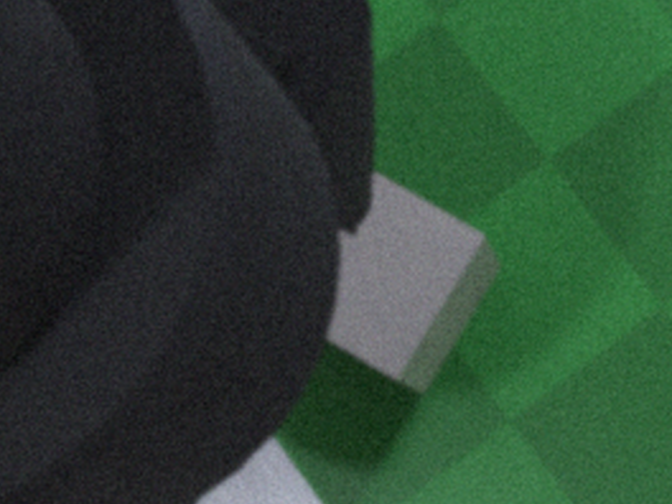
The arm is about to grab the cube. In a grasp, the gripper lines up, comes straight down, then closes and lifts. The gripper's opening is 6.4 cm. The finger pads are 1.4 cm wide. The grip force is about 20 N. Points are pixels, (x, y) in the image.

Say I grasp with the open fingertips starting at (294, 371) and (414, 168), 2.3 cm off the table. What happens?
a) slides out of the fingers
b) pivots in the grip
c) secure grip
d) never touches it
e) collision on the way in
c
